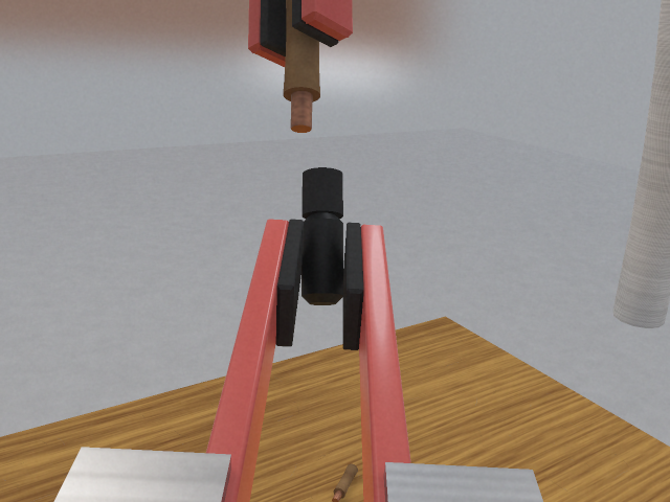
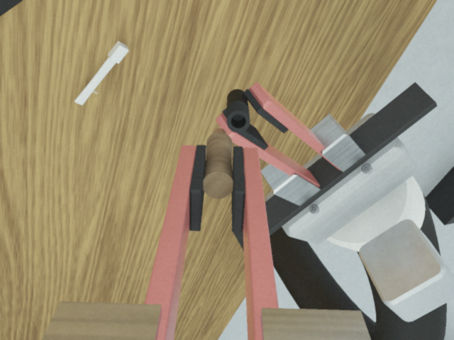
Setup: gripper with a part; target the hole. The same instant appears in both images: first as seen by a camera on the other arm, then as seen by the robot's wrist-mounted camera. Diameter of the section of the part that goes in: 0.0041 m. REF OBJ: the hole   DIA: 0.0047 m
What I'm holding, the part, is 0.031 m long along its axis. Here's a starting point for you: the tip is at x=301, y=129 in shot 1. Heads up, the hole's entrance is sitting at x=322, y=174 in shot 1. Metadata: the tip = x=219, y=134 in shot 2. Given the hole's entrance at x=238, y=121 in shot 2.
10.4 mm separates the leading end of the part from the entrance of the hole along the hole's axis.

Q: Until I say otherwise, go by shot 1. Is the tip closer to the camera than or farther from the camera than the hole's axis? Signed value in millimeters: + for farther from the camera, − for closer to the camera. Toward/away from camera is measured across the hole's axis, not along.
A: +4.0

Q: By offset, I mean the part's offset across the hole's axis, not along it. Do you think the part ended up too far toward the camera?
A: No

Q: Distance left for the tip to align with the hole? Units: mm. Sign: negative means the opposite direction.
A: -4.1

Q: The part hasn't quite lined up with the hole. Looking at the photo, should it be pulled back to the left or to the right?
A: It should be pulled back to the right.
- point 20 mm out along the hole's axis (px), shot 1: x=322, y=74
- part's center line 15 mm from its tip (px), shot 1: x=302, y=58
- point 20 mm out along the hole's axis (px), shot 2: x=239, y=148
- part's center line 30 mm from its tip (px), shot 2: x=218, y=183
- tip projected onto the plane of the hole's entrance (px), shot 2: x=220, y=121
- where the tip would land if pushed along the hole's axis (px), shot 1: x=300, y=180
